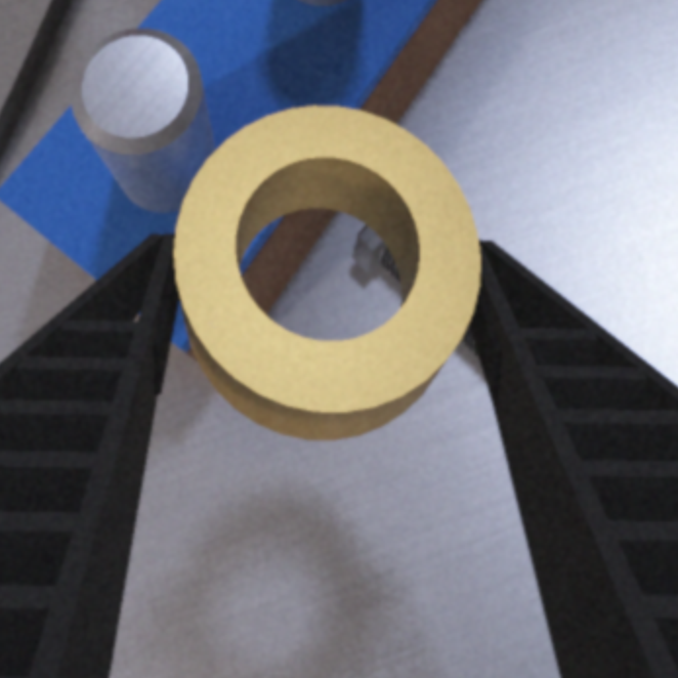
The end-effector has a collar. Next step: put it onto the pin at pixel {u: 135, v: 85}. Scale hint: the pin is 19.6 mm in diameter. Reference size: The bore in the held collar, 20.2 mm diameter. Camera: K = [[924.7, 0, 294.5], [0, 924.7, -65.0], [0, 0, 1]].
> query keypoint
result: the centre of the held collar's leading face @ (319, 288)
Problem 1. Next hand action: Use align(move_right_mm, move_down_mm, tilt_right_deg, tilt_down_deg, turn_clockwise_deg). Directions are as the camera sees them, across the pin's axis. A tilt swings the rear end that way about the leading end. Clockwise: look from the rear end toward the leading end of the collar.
align(-26.3, -29.3, -1, 12, 0)
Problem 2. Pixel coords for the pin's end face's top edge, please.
(139, 35)
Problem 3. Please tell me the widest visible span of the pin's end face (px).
108 px
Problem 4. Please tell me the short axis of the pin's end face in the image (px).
99 px
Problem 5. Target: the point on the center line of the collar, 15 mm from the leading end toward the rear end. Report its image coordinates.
(327, 244)
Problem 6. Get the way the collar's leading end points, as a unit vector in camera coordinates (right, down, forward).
[-0.04, 0.61, 0.79]
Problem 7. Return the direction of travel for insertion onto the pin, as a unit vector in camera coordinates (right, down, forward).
[-0.03, 0.44, 0.90]
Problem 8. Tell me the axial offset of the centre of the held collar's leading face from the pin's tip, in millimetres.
13.1 mm
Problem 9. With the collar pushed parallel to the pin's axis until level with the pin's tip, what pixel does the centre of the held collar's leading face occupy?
(313, 297)
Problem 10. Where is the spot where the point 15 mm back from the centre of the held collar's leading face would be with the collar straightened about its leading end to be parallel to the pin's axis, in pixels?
(326, 273)
